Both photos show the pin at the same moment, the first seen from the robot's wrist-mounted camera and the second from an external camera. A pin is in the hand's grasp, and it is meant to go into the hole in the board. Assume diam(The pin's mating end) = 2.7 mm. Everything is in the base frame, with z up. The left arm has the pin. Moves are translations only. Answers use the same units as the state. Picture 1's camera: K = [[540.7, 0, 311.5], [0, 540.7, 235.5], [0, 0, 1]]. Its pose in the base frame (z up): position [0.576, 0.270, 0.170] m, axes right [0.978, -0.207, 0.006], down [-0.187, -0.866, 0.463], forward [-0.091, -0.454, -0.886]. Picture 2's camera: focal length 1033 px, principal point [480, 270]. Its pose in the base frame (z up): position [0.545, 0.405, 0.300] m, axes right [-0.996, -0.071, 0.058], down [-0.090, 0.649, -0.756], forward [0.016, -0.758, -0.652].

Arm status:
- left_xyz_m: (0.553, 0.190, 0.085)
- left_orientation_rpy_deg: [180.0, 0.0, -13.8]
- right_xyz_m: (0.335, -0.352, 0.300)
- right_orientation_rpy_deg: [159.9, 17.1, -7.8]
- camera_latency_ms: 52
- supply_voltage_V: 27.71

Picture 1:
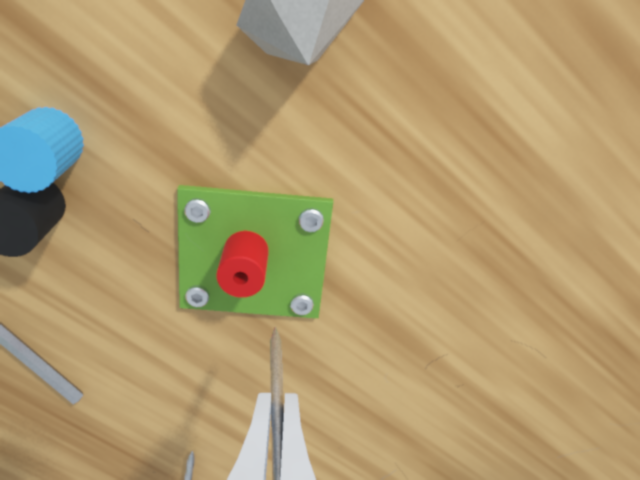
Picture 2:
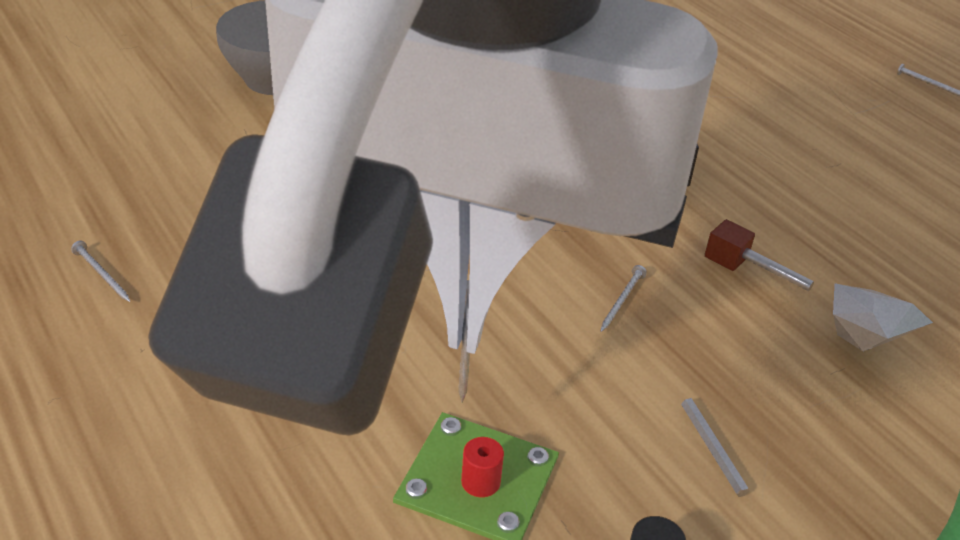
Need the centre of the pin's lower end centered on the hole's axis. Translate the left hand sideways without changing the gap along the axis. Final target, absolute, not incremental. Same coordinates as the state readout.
(0.545, 0.198, 0.085)
